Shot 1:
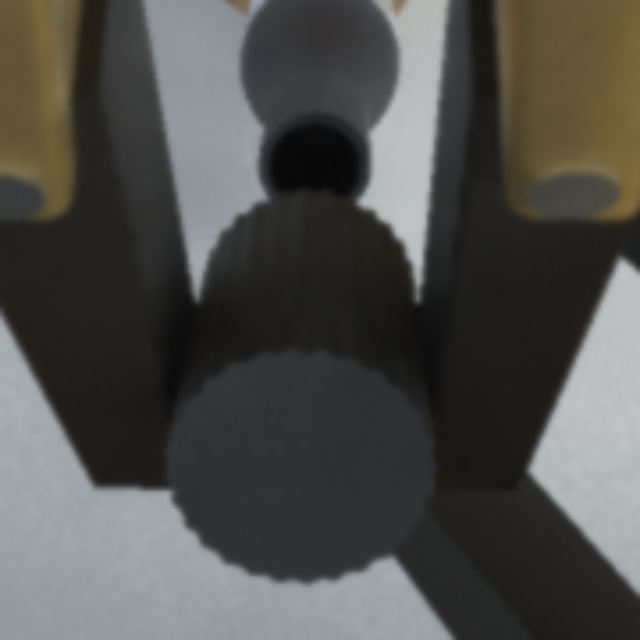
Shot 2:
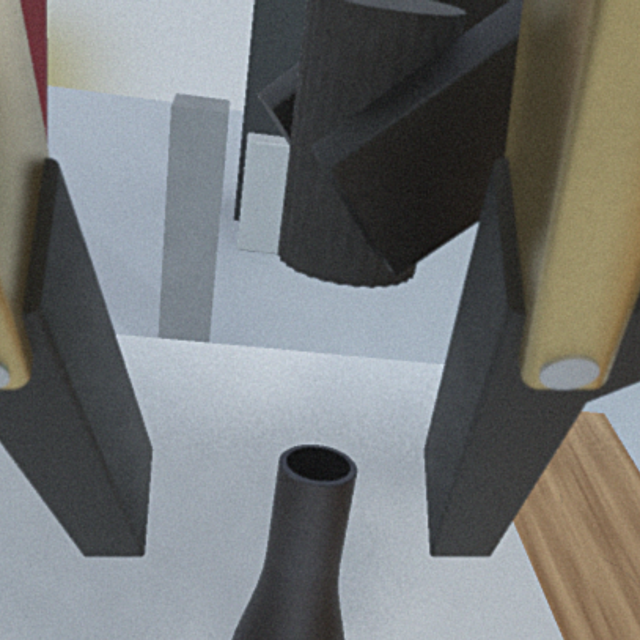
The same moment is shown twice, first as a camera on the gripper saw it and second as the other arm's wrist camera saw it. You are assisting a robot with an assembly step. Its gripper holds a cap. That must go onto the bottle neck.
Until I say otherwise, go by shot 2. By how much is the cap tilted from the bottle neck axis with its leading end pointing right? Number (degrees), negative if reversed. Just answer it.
0
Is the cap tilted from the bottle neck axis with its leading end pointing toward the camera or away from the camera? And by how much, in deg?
0°
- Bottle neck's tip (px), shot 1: [314, 167]
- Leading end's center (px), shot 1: [309, 291]
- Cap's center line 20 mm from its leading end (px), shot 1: [303, 399]
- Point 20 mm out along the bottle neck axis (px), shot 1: [311, 238]
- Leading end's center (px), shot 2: [346, 261]
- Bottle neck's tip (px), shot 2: [318, 463]
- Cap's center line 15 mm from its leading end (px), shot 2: [365, 142]
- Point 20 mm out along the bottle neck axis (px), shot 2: [338, 337]
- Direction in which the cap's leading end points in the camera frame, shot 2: [-0.13, 0.85, 0.52]
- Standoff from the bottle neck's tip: 30.7 mm
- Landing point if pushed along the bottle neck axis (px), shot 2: [314, 464]
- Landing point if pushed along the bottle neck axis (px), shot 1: [314, 173]
